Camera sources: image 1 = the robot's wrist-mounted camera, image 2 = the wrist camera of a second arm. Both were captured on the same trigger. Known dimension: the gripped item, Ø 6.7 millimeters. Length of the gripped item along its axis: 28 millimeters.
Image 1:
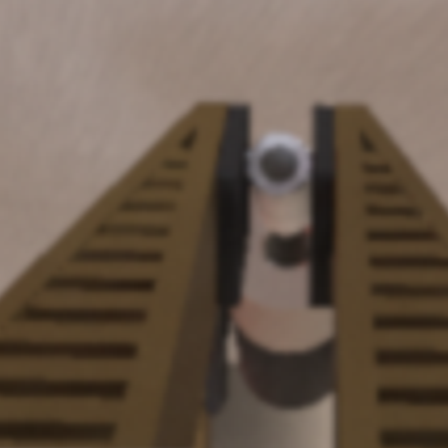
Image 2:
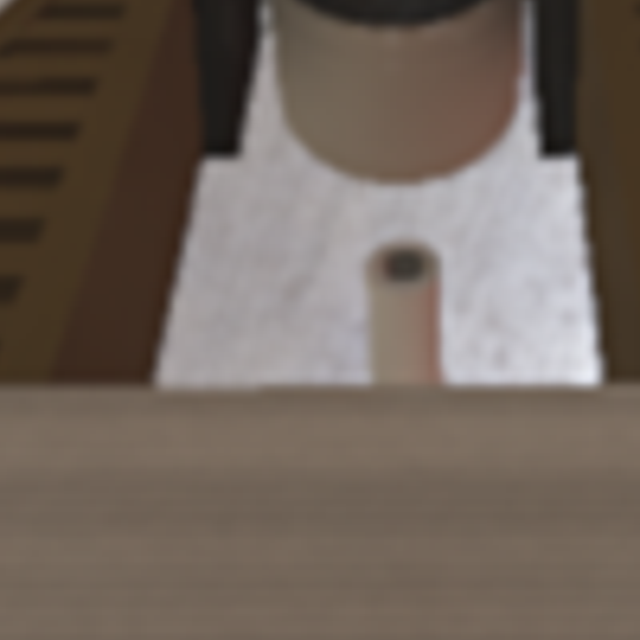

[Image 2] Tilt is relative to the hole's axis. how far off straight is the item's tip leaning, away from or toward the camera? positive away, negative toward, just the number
+15°
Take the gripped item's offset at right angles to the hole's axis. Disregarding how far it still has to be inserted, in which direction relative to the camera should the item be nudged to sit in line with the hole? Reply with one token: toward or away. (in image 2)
away
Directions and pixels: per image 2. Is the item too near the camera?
Yes
